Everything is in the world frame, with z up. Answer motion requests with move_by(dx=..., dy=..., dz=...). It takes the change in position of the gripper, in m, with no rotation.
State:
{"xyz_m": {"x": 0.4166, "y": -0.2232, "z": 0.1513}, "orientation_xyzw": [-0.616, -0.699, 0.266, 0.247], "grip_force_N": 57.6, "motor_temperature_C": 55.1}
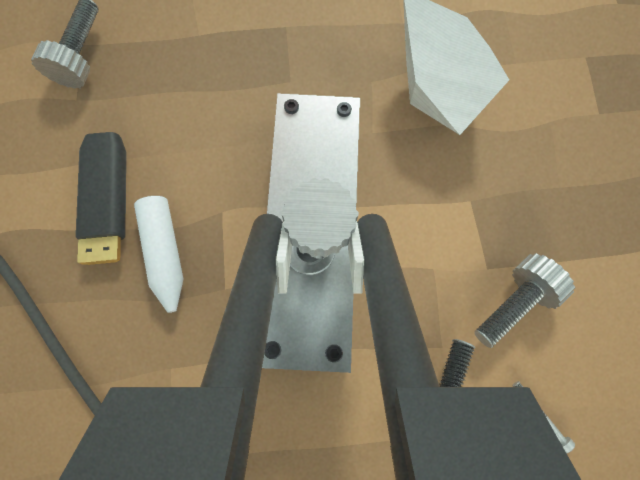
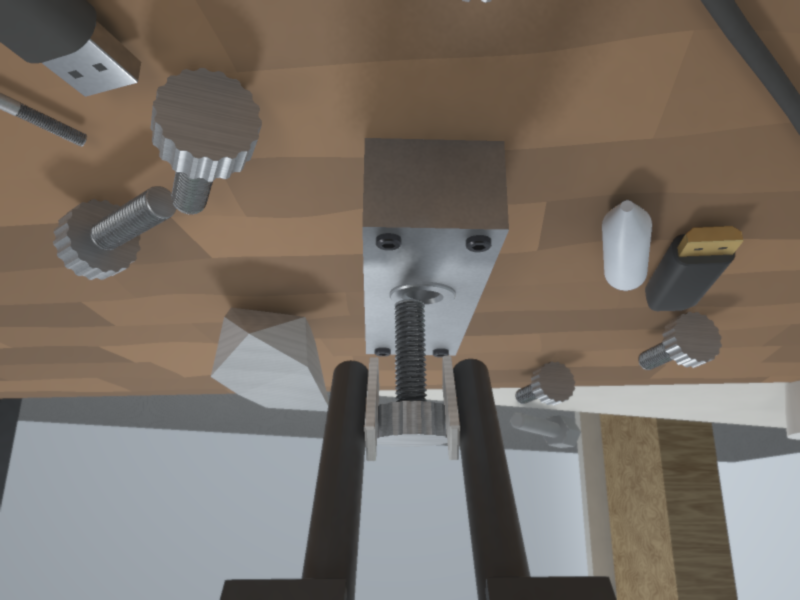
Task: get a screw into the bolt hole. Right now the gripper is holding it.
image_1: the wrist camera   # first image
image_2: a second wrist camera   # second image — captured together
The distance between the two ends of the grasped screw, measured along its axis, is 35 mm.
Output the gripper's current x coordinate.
0.4166

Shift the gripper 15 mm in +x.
move_by(dx=0.0150, dy=0.0000, dz=0.0000)

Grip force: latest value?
57.6 N
